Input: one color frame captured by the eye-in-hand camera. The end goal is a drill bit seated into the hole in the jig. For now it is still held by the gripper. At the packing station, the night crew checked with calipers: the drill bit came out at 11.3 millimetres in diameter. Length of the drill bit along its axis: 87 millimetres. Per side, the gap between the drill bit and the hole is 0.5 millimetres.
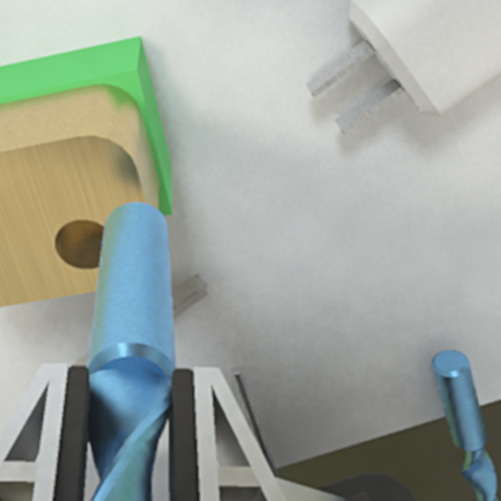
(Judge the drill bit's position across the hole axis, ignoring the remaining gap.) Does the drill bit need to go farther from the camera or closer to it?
Farther from the camera, by 13.2 mm.
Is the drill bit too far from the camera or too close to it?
Too close to the camera, by 13.2 mm.
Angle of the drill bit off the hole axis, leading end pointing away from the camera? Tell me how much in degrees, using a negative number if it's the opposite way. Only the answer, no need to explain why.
3
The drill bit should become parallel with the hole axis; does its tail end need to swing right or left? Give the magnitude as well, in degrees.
1° left
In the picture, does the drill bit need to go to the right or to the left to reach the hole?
It needs to go to the left.
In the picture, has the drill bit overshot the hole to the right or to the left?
It has overshot to the right.
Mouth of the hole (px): (84, 245)
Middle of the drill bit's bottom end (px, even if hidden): (136, 227)
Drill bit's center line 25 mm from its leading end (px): (133, 313)
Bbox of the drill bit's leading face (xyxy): [111, 205, 161, 248]
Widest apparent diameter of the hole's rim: 60 px
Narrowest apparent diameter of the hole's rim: 49 px
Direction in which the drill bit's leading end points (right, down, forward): [-0.01, -0.44, 0.90]
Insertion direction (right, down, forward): [0.02, -0.49, 0.87]
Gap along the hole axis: 11.3 mm
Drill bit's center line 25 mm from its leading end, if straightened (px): (129, 321)
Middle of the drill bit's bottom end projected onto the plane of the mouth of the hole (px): (138, 195)
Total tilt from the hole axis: 4°
